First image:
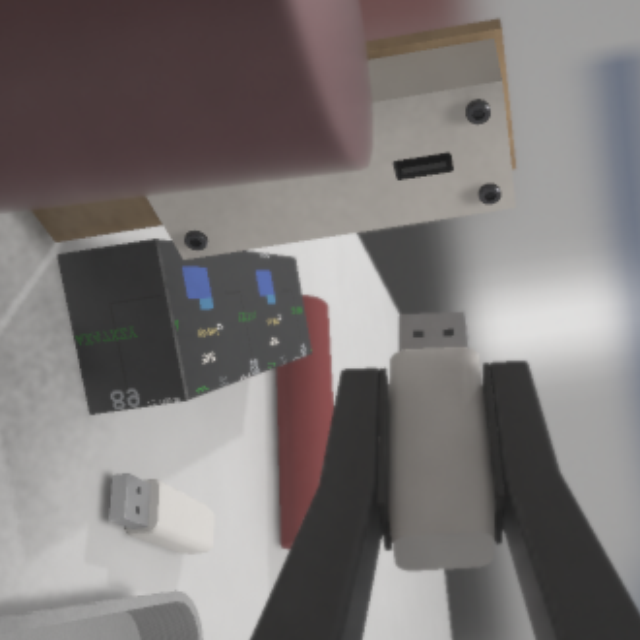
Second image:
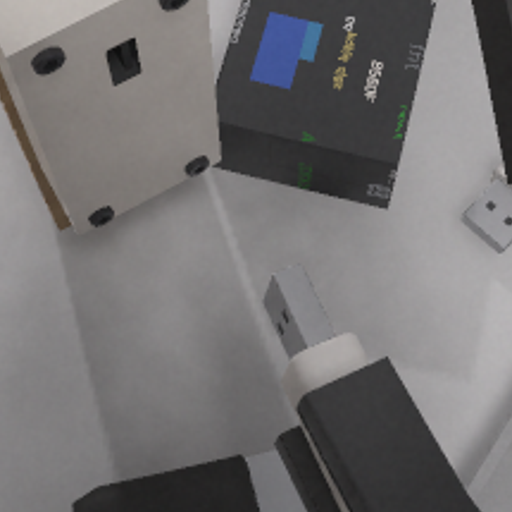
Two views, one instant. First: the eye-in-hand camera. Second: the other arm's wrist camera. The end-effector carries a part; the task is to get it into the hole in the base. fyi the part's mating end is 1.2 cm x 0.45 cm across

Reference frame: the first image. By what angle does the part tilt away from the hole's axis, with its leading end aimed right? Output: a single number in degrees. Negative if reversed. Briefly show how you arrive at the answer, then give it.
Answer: Leading end at (432,321)
30 mm back along its center line: (438,450)
If it were straight, that would be at (441,463)
The difference has a component of 1.9 px left
At about 6.45 px/mm, that's 1.9 / 6.45 = 0.3 mm
Its back end leans asin(0.3 / 30) = 1° that way, so its leading end points right
=> 1
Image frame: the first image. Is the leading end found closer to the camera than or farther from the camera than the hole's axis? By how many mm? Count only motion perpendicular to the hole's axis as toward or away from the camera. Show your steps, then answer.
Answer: The first image: leading end at (432,321), hole at (423,166)
The second image: leading end at (281,281), hole at (124,62)
Let g be the gap along the axis, d the offset away from the first image's camera, and s the offset to the right in the first image
s ≈ -0.1 mm
In the first image it looks 27.3 mm out along the axis: 0.59 g + 0.81 d = 27.3
In the second image it looks 38.2 mm out along the axis: 0.9 g + 0.11 d - 0.41 s = 38.2
Solving: g = 42.0 mm, d = 3.1 mm
=> farther, 3.1 mm
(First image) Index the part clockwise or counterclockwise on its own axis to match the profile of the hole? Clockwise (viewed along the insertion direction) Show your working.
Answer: Across its leading end, its midline runs from (399,323) to (465,320)
Matched to the hole, that would run from (400,326) to (465,316)
So it's rolled about 8° clockwise
=> counterclockwise
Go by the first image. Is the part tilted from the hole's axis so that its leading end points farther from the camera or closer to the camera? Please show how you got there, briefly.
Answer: Leading end at (432,321)
30 mm back along its center line: (438,450)
If it were straight, that would be at (441,463)
The difference has a component of 12.0 px closer to the camera
At about 3.45 px/mm, that's 12.0 / 3.45 = 3.5 mm
Its back end leans asin(3.5 / 30) = 7° that way, so its leading end points farther from the camera
=> farther
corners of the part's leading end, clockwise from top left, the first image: (398,313), (465,310), (465,329), (400,332)
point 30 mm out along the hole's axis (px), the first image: (429,263)
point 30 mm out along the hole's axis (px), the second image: (220,224)
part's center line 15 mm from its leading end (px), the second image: (325,375)
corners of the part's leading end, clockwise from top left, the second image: (272,273), (301,261), (289,290), (261,300)
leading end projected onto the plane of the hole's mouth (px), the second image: (142,54)
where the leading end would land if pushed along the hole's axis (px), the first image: (423,178)
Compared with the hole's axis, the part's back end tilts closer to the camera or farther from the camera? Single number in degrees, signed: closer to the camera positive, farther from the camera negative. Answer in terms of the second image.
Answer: 1
